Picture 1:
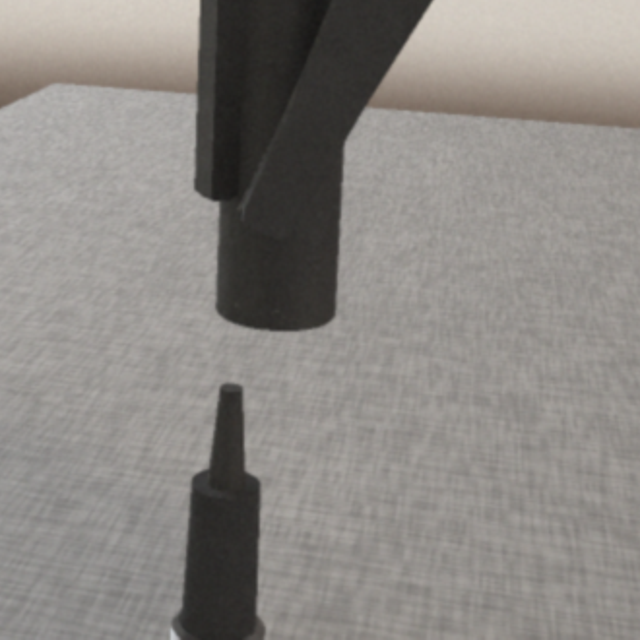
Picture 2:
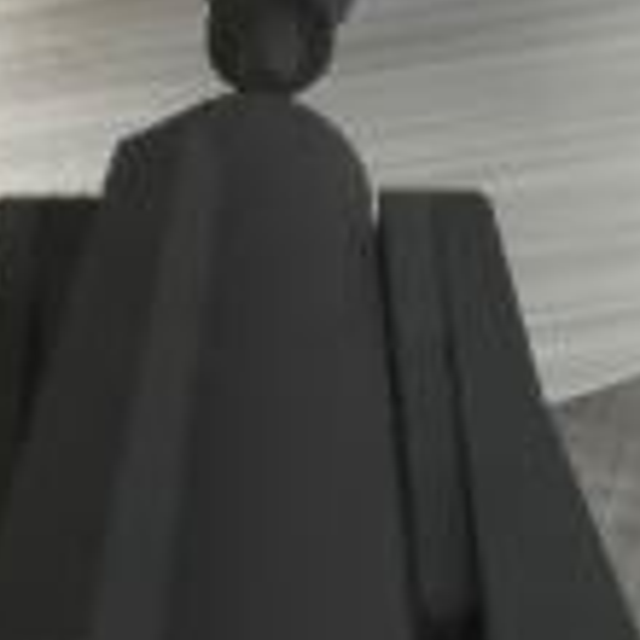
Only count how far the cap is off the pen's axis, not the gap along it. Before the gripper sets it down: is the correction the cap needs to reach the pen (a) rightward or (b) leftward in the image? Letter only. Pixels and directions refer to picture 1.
b
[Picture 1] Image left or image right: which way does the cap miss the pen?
Image right
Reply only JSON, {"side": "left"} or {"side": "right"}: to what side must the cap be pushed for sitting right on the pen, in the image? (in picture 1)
{"side": "left"}
